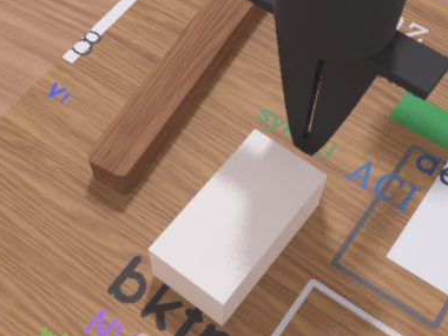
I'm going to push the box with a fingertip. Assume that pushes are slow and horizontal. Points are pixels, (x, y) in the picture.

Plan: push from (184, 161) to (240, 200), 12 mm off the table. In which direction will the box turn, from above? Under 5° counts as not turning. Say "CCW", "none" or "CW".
CW
